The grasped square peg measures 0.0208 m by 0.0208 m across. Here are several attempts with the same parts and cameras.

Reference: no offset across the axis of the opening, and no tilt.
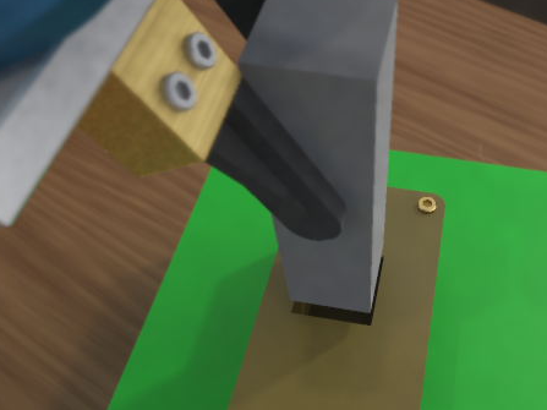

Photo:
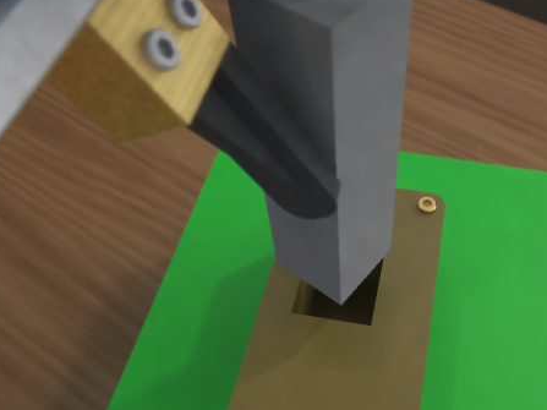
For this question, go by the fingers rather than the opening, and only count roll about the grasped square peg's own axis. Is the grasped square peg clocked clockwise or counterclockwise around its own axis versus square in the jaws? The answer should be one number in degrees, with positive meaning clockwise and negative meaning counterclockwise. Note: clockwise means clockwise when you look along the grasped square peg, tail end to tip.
+26.7
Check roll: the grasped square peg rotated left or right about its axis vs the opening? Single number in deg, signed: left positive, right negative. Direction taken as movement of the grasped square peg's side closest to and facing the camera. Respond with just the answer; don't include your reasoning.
+26.7
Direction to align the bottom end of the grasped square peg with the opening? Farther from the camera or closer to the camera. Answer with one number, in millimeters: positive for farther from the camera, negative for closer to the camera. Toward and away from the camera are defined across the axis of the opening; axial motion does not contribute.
-1.6
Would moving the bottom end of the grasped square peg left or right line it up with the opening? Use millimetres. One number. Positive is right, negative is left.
+0.7
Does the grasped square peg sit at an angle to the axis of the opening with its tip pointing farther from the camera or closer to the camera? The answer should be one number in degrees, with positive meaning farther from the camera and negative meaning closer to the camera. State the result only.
-3.1
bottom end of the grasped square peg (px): (334, 255)

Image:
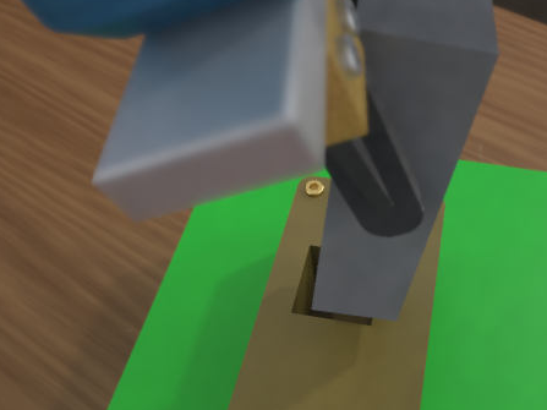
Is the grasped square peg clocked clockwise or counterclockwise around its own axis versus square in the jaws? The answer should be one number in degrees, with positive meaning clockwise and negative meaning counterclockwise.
+5.9
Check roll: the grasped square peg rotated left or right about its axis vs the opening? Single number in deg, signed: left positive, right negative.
-5.7
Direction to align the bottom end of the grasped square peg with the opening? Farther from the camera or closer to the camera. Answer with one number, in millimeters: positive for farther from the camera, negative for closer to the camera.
+5.4
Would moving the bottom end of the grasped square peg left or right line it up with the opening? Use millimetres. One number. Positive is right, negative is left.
-4.9
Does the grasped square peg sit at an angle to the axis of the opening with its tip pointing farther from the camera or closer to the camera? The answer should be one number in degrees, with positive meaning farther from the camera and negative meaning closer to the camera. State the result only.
-4.1
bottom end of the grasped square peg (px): (357, 279)

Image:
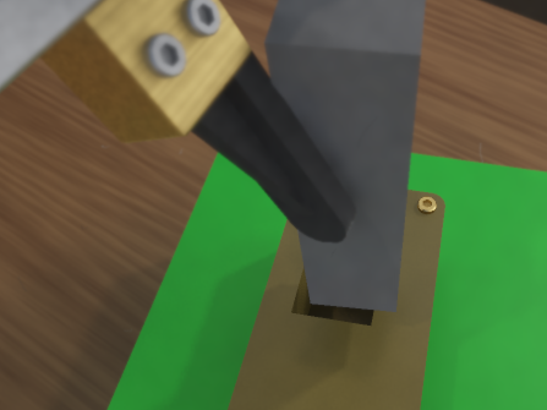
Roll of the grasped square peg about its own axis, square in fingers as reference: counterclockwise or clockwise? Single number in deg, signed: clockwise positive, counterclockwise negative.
-15.3
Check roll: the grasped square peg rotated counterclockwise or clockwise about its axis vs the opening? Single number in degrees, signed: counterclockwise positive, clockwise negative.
+3.7
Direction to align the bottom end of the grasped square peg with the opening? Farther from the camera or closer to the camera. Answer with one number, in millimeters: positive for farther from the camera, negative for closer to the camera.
+4.0
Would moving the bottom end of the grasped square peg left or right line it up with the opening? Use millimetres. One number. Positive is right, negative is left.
-5.2
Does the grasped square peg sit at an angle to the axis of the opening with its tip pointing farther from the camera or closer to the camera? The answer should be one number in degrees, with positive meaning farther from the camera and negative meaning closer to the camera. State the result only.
-0.1
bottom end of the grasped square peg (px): (358, 270)

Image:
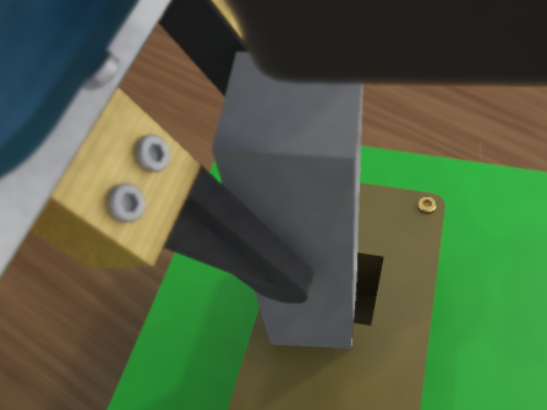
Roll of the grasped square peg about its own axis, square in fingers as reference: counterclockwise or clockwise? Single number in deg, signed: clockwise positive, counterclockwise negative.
-10.1
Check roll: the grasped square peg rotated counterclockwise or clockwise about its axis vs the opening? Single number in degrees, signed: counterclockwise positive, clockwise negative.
+7.2
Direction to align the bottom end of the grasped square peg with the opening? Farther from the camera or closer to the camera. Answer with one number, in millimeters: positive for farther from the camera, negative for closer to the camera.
+7.2
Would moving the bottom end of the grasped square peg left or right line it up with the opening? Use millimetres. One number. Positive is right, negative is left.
+7.1
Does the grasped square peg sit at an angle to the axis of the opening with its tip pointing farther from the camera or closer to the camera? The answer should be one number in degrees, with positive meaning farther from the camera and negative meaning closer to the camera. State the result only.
+1.7
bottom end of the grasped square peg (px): (315, 309)

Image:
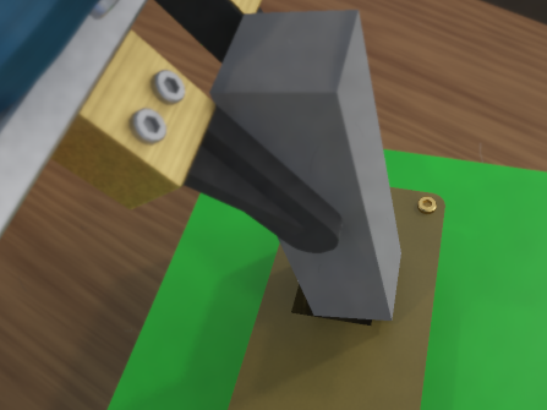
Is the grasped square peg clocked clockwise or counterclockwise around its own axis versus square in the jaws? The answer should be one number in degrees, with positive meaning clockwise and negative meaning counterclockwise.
0.0
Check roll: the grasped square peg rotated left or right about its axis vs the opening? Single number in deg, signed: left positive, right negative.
-1.6
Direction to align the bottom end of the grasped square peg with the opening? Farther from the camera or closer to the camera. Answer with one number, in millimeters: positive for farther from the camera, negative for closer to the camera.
+1.3
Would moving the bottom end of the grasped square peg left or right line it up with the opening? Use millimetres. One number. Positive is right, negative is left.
-5.4
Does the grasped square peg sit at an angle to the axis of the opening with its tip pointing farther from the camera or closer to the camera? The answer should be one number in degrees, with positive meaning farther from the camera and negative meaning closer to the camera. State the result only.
-2.3
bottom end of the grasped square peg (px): (358, 283)

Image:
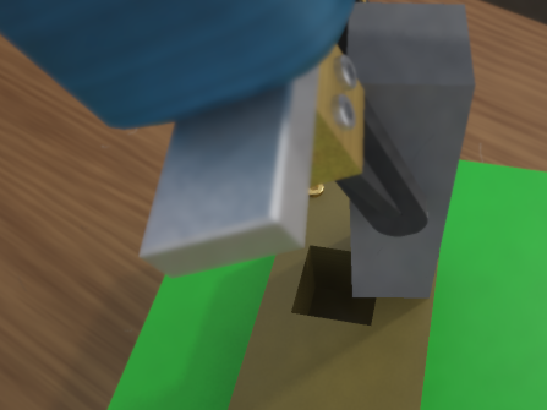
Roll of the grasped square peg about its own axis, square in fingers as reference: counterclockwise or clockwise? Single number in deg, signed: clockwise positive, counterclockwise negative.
0.0
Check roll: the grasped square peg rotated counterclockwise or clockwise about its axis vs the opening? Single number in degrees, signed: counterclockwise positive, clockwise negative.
+9.4
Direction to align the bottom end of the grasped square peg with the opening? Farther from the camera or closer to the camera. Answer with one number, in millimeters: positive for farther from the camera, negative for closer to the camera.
-6.3
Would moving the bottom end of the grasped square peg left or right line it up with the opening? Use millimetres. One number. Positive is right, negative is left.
-14.2
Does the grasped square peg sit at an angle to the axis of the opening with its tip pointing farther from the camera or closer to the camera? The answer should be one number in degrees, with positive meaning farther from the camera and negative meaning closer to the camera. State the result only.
+0.9
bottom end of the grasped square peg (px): (390, 263)

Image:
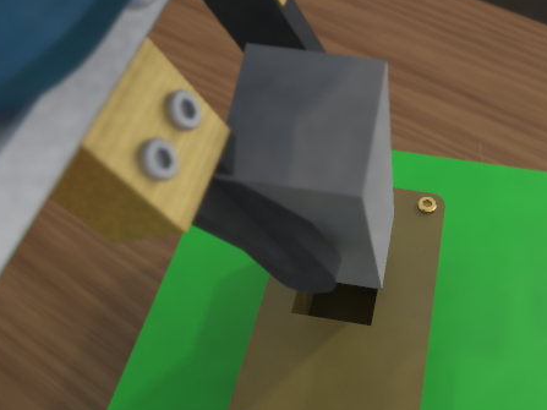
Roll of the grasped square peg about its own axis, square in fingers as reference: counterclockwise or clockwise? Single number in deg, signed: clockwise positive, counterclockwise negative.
+0.1
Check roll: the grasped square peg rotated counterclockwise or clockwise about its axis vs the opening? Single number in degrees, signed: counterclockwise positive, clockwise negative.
0.0
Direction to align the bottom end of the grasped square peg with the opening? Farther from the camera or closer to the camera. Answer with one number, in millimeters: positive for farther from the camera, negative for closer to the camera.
-6.4
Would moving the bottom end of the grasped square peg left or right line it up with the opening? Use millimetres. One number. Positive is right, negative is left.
-3.4
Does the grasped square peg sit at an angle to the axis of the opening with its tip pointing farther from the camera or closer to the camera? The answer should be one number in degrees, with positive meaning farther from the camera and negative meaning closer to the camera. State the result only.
+18.4
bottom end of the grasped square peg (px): (349, 245)
